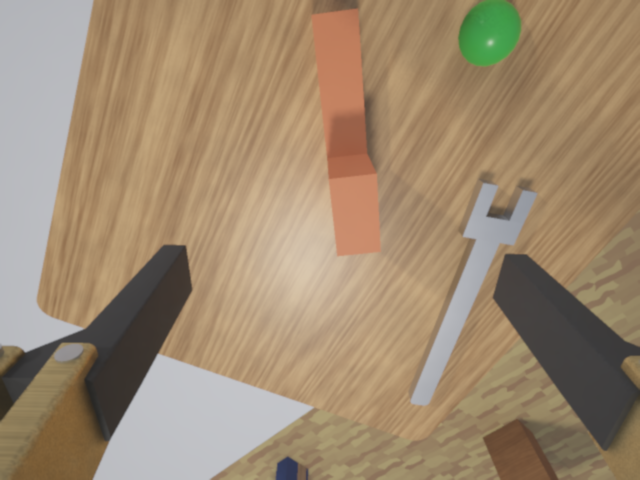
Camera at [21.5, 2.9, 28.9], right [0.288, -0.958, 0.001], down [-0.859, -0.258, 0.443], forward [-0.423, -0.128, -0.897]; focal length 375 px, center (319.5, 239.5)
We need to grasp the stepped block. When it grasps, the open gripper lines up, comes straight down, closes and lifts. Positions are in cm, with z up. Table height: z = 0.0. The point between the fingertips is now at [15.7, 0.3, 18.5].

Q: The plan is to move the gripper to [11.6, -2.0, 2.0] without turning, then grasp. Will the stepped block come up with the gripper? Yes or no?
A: Yes

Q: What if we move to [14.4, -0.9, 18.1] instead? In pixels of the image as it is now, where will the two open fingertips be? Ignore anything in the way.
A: [221, 301] and [504, 307]

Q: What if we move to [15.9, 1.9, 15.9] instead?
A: [168, 219] and [432, 226]

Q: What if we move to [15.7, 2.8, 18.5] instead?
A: [108, 248] and [426, 257]
